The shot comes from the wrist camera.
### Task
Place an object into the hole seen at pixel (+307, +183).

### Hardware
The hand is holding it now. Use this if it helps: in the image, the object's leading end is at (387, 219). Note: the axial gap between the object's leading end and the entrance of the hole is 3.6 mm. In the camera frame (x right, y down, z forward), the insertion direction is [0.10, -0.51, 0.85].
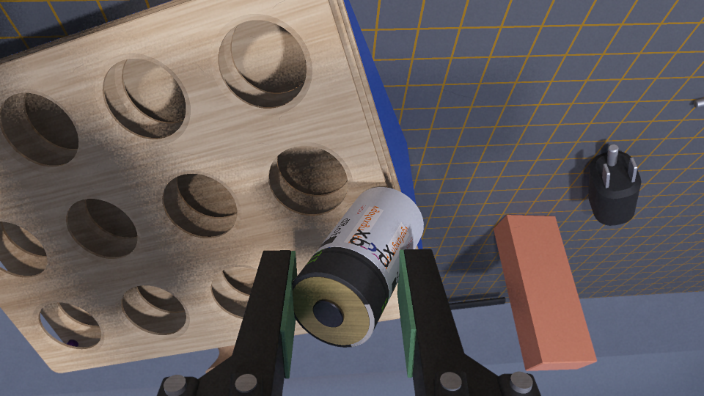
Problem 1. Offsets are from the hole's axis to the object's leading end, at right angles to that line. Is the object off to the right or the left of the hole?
It's off to the right.

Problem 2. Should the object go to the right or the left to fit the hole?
It should go to the left.

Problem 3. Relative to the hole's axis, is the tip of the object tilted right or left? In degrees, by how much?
Right, 16°

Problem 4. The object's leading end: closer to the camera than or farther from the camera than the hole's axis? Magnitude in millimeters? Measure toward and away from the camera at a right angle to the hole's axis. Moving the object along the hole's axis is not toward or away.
Farther, 6.0 mm
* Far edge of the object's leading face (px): (381, 248)
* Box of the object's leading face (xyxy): [353, 186, 423, 250]
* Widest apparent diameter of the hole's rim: 81 px
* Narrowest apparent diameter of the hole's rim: 69 px
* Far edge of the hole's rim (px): (302, 216)
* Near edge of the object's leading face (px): (394, 188)
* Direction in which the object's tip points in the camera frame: [0.38, -0.48, 0.80]
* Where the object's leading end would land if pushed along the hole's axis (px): (388, 214)
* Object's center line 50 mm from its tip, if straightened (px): (380, 321)
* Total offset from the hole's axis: 30.4 mm
